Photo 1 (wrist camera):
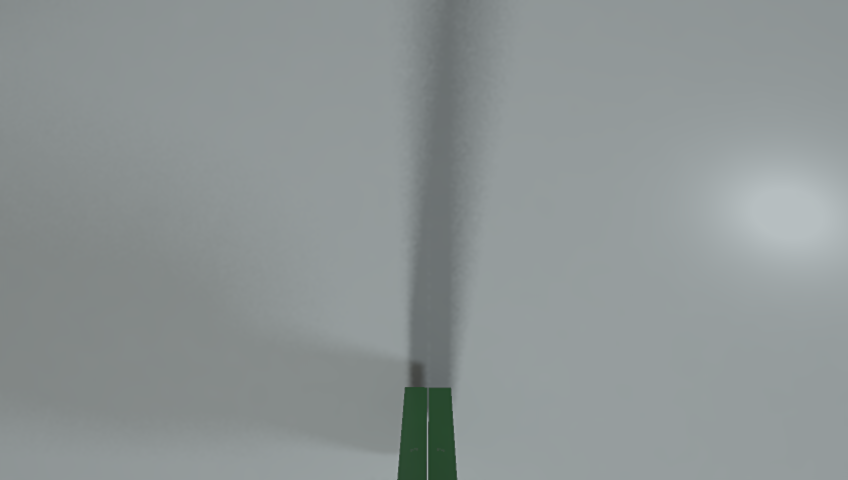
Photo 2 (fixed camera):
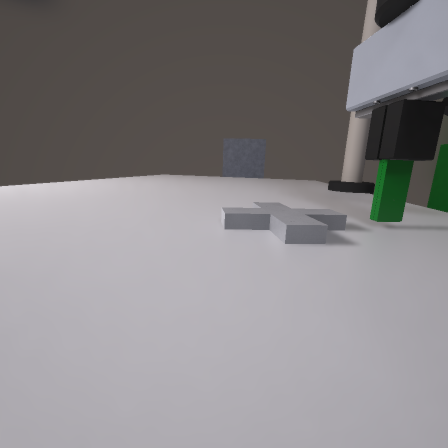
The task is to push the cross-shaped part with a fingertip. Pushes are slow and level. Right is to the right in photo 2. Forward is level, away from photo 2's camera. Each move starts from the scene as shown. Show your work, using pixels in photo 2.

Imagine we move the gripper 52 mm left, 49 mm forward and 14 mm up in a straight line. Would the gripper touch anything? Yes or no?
Path of the gripper's tip: (385, 220) to (303, 194)
Height above the table: 5 mm to 19 mm
Nothing is in the way.
Answer: No

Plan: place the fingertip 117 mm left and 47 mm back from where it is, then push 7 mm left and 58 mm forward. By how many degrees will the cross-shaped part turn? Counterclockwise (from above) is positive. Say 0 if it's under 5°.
Center of mass: (281, 218)
Path: (244, 230) to (230, 212)
Looking along the push, its line passes 36 mm left of the center of mass.
Pushing on the left turns it clockwise.
Answer: -40

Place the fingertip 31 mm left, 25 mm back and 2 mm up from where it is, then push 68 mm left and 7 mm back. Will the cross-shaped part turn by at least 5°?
Center of mass: (281, 218)
Path: (365, 223) to (271, 223)
Looking along the push, its line passes 23 mm left of the center of mass.
Pushing on the left turns it clockwise.
Answer: Yes

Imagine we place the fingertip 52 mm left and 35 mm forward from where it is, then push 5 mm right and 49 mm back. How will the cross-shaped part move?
Center of mass: (281, 218)
Path: (306, 210) to (334, 222)
Looking along the push, its line passes 38 mm left of the center of mass.
Pushing on the left turns it clockwise.
Answer: It slides, and turns clockwise by about 25° (seen from above).

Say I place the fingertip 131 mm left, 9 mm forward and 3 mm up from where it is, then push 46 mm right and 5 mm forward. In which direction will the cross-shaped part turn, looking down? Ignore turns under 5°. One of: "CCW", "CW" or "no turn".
Center of mass: (281, 218)
Path: (222, 210) to (276, 211)
Looking along the push, its line passes 21 mm left of the center of mass.
Pushing on the left turns it clockwise.
Answer: CW
